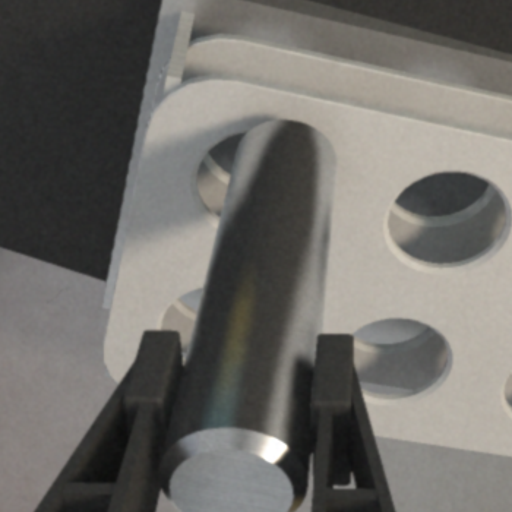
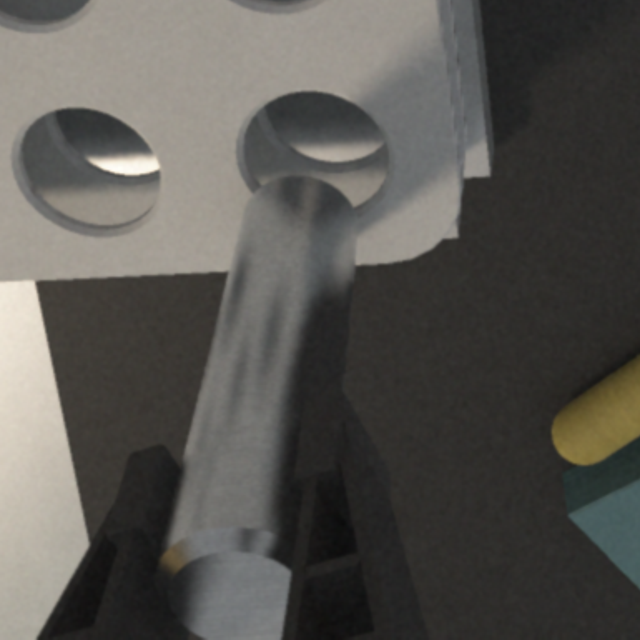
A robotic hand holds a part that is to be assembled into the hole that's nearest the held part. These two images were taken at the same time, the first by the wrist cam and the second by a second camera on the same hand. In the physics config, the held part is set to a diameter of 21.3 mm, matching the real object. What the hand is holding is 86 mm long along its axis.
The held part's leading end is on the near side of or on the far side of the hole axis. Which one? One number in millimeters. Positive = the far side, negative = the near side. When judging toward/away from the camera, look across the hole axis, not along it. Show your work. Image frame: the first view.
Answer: The first view: leading end at [287, 158], hole at [258, 186]
The second view: leading end at [301, 219], hole at [314, 159]
Let g be the gap along the axis, d the offset away from the first view's camera, and s the offset to the right in the first view
s ≈ 5.8 mm
In the first view it looks -6.4 mm out along the axis: 0.57 g + 0.82 d - 0.02 s = -6.4
In the second view it looks 11.3 mm out along the axis: 0.54 g - 0.69 d + 0.47 s = 11.3
Solving: g = 3.2 mm, d = -9.9 mm
Final answer: -9.9

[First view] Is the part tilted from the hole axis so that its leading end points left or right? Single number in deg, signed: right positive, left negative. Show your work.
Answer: Leading end at [287, 158]
50 mm back along its center line: [260, 318]
If it were straight, that would be at [283, 319]
The difference has a component of 23.1 px left
At about 5.94 px/mm, that's 23.1 / 5.94 = 3.9 mm
Its rear end leans asin(3.9 / 50) = 4° that way, so its leading end points right
Final answer: 4

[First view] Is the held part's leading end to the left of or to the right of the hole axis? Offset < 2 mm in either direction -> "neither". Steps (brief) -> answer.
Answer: Leading end at [287, 158], hole at [258, 186]
Gap along the axis ≈ 3.2 mm
Pushed straight in, it lands at [287, 149]
Its miss has a component of 27.3 px right
Scale that way ≈ 4.7 px/mm
Offset = 27.3 / 4.7 = 5.8 mm
Final answer: right

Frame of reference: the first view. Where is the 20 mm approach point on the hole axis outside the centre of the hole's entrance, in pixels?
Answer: [254, 243]

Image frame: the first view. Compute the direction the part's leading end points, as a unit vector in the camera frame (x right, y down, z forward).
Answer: [0.02, -0.52, 0.85]

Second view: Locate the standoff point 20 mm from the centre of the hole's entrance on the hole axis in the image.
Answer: [296, 222]

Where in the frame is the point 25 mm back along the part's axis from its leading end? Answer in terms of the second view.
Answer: [287, 301]

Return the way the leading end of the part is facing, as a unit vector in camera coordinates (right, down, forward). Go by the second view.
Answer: [0.02, -0.52, 0.85]

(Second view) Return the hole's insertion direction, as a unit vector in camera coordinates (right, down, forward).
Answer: [0.09, -0.54, 0.83]

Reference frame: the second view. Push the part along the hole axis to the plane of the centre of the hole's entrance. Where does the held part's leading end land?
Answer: [304, 209]

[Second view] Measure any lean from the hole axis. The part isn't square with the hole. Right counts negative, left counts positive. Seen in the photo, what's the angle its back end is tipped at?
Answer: -4°

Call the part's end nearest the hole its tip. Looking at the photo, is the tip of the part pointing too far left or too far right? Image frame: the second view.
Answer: It's pointing too far left.
